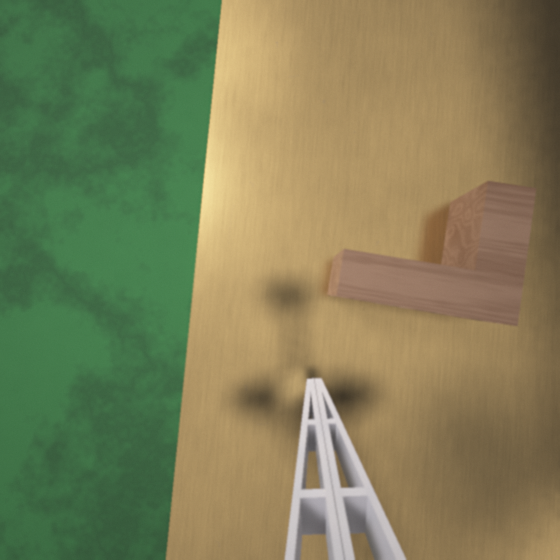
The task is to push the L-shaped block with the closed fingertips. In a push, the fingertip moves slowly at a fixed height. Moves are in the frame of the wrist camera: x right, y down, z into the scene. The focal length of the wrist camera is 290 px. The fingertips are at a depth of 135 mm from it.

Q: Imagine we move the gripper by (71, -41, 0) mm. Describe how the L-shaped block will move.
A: It slides, and turns counterclockwise by about 15° (seen from above).
